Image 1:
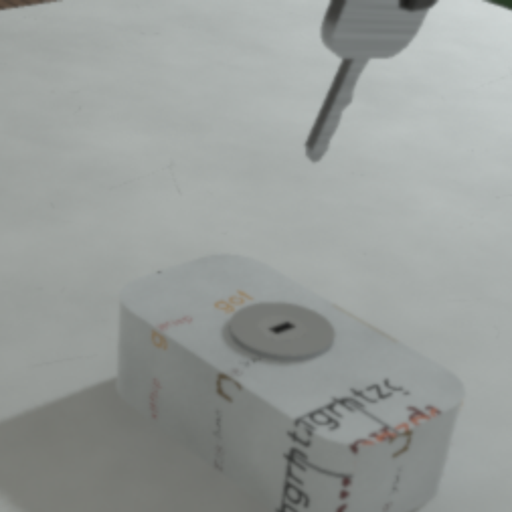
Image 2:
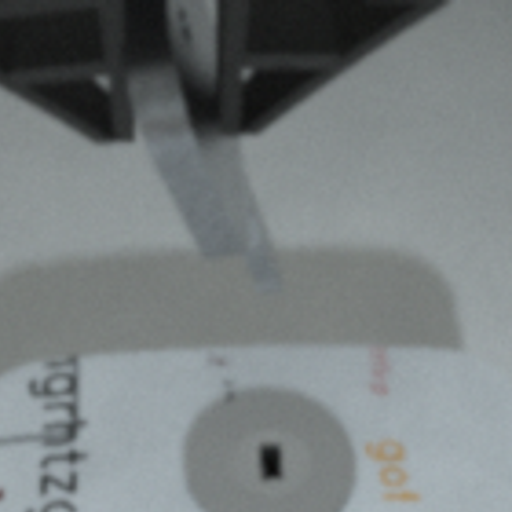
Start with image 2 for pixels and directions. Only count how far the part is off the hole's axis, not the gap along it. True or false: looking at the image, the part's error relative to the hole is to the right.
False

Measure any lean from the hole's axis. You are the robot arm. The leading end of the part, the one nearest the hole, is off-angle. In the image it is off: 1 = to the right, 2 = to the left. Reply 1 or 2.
1

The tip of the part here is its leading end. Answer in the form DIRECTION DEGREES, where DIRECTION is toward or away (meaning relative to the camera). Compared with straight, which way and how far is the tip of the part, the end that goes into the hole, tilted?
away 11
